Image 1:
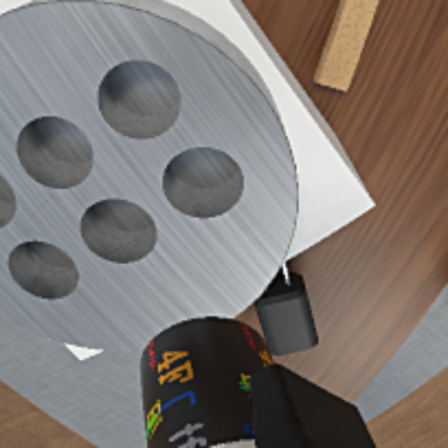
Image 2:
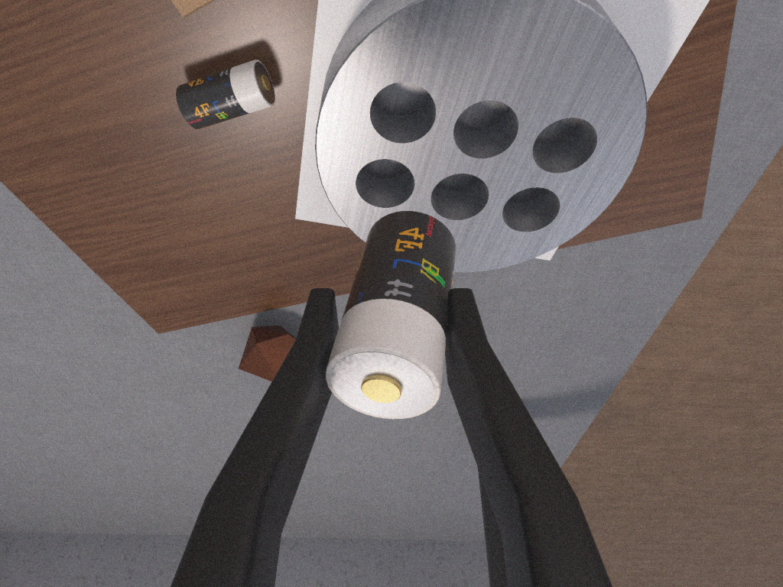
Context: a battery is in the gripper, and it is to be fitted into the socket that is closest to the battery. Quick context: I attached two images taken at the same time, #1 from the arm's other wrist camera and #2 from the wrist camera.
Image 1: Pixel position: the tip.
(204, 364)

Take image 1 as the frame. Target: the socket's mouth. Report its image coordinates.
(203, 183)

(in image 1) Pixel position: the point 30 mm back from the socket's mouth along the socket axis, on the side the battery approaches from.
(201, 229)

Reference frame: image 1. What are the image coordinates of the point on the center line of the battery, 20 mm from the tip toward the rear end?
(221, 429)

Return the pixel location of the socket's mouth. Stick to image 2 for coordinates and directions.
(402, 114)

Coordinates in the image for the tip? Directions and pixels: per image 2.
(411, 247)

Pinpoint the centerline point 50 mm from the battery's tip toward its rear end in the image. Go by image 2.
(381, 386)

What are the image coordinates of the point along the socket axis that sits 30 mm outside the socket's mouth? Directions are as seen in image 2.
(404, 156)

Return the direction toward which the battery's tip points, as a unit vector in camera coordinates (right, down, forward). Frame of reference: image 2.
[0.16, -0.68, 0.71]

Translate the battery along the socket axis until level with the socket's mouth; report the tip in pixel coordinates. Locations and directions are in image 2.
(406, 105)

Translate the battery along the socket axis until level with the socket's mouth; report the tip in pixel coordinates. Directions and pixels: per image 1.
(208, 192)

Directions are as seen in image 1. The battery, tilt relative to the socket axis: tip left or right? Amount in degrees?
left, 9°

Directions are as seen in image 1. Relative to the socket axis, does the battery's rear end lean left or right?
right

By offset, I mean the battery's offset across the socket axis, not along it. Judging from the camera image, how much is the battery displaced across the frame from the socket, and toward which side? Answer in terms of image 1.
2 mm toward the right

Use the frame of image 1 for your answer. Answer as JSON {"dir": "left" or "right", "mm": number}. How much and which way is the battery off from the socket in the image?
{"dir": "right", "mm": 2}

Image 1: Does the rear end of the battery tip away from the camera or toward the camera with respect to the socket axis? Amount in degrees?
toward, 4°

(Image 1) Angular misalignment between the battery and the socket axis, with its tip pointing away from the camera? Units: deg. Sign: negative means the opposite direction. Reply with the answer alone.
4

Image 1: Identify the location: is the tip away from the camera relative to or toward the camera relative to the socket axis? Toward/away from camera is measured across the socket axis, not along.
away

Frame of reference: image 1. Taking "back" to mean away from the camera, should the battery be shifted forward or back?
forward
